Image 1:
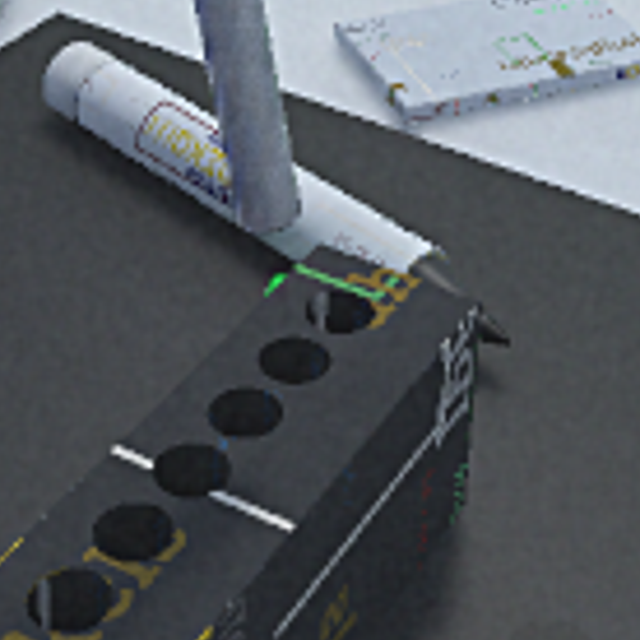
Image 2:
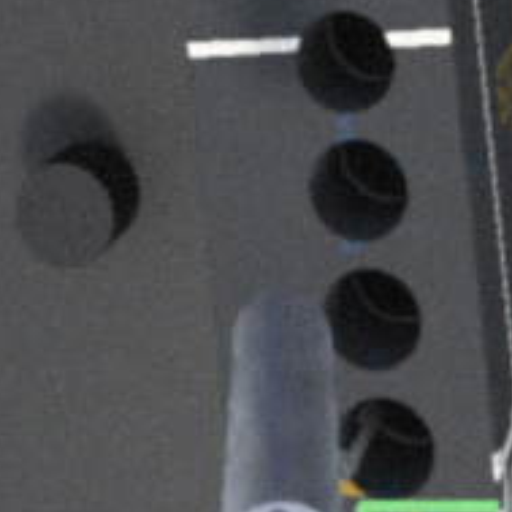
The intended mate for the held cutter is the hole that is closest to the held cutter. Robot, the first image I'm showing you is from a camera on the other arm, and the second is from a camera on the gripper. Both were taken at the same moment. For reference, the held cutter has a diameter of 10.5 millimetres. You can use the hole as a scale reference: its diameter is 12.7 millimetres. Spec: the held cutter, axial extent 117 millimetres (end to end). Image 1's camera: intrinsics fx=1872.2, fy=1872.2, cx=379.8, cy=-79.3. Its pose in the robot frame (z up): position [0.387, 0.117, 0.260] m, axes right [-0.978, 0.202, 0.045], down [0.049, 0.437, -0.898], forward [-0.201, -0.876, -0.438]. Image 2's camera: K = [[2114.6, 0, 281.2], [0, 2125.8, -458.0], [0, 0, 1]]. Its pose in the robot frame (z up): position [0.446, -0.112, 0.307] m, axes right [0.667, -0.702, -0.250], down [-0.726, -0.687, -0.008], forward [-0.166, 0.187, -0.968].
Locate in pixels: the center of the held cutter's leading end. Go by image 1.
(271, 221)
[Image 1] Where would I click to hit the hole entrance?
(245, 412)
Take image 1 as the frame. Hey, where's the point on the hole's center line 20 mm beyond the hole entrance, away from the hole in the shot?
(246, 316)
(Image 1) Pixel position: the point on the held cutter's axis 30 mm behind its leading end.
(237, 48)
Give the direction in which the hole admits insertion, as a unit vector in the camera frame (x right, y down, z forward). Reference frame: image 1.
[-0.04, 0.90, 0.44]
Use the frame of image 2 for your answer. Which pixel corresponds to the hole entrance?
(358, 190)
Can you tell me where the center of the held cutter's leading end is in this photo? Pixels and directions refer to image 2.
(282, 334)
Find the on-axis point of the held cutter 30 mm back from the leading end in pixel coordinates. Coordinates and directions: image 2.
(282, 453)
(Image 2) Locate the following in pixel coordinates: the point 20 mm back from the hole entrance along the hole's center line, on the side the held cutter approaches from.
(321, 240)
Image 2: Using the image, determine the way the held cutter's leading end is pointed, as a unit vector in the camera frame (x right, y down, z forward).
[0.00, 0.00, 1.00]
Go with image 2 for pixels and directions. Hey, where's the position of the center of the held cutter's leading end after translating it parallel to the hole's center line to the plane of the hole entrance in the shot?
(354, 232)
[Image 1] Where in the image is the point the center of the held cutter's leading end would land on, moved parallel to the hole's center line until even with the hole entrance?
(267, 397)
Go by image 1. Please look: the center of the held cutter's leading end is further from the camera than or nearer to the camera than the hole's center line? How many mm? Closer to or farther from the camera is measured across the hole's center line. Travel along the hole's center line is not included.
Further, 3.8 mm
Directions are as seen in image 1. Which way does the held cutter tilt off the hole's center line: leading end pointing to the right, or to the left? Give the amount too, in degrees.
Right, 11°
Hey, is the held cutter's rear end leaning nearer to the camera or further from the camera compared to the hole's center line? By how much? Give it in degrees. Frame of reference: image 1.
Further, 9°
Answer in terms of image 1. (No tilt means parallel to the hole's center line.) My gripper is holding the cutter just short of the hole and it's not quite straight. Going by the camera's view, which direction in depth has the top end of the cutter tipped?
Away from the camera
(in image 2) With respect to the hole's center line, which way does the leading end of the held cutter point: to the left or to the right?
Left
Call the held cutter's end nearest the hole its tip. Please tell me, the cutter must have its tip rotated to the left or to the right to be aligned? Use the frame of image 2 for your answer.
To the right.
